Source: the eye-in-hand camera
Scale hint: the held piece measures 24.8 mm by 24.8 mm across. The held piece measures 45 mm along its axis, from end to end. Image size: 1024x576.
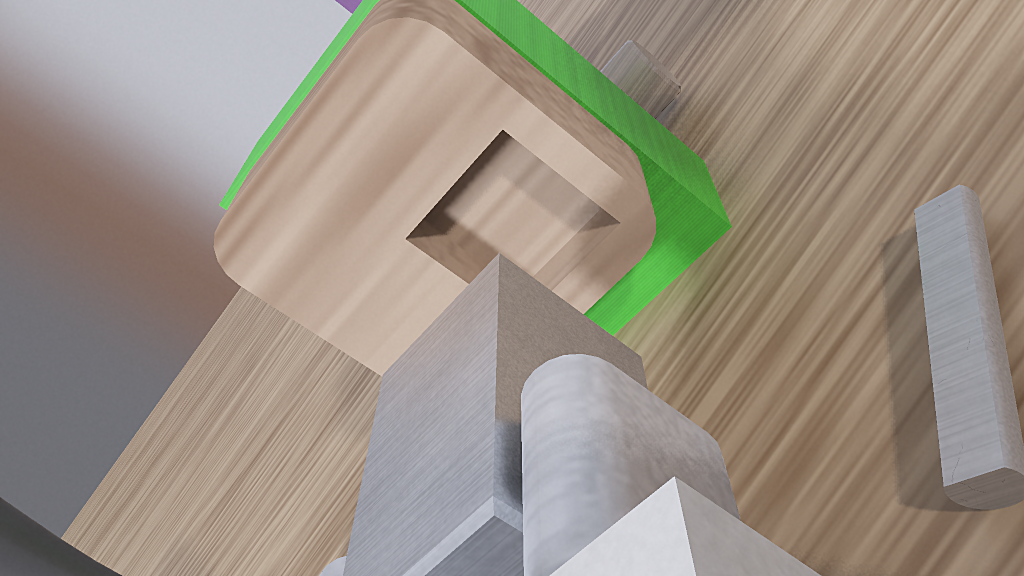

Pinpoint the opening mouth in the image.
(512,231)
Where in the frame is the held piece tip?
(511,361)
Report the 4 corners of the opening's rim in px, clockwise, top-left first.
(502,129), (620,223), (521,321), (405,238)
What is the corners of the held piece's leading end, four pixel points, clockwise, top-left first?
(500,258), (630,353), (520,451), (393,369)
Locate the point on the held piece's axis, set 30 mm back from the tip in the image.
(510,523)
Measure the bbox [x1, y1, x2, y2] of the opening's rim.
[405, 129, 620, 321]
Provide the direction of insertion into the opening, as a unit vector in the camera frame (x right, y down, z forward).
[0.01, -0.53, 0.85]
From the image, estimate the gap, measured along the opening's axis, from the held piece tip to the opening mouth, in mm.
37 mm
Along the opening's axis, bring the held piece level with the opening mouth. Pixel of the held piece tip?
(512,233)
